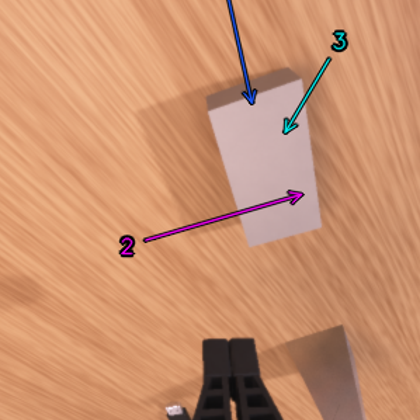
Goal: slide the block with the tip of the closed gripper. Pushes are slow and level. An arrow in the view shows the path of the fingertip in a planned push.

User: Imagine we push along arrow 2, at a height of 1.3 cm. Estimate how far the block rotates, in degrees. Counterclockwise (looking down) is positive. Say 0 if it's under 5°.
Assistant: 54
